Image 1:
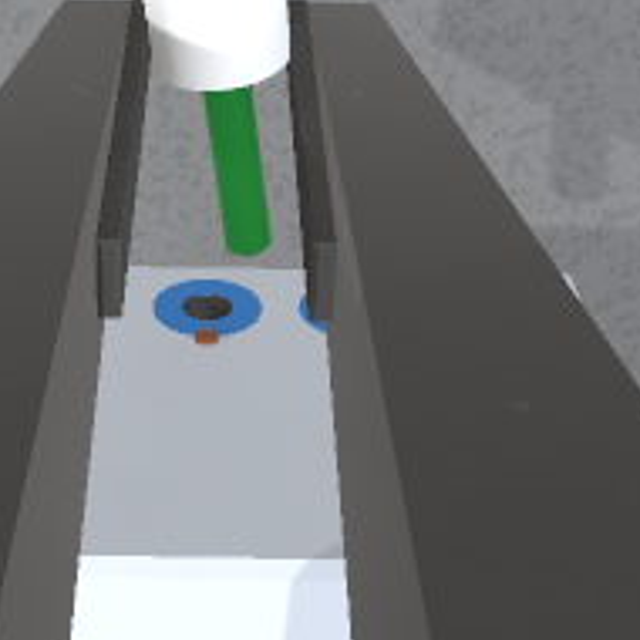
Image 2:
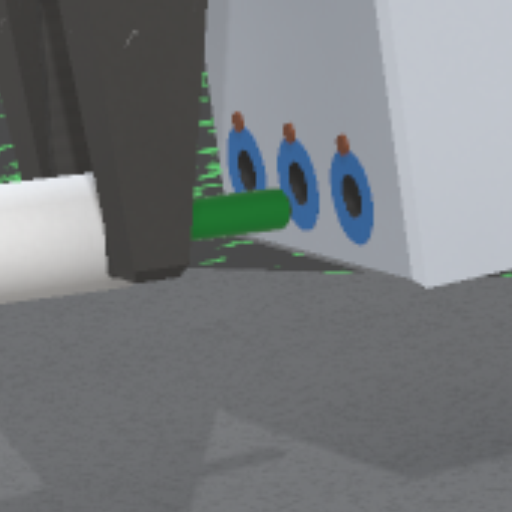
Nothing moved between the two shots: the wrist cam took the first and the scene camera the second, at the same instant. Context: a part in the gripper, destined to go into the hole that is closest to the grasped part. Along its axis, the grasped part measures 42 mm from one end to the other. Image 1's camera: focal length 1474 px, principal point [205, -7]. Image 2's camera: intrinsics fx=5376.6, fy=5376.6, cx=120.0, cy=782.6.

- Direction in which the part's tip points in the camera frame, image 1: [0.13, 0.90, 0.42]
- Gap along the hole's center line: 5.6 mm
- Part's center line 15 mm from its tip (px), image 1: [227, 90]
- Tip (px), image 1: [249, 247]
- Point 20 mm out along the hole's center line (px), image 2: [158, 239]
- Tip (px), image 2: [283, 208]
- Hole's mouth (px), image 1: [207, 307]
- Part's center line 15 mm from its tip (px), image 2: [147, 225]
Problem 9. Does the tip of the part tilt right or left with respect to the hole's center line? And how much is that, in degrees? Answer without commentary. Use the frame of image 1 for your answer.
8° right
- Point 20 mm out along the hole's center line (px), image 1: [209, 88]
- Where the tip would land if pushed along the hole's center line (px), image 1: [248, 305]
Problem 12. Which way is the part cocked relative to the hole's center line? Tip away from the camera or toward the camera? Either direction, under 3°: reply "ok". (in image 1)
Away
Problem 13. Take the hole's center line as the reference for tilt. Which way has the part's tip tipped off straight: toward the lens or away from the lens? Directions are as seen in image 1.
Away from the lens, by 6°.
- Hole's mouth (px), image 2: [351, 196]
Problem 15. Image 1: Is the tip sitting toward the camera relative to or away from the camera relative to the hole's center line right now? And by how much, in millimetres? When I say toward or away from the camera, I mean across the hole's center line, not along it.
0.4 mm away
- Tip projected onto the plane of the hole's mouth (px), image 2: [337, 196]
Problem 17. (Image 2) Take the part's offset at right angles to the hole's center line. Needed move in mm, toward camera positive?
3.5 mm
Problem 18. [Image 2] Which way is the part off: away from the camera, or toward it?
away
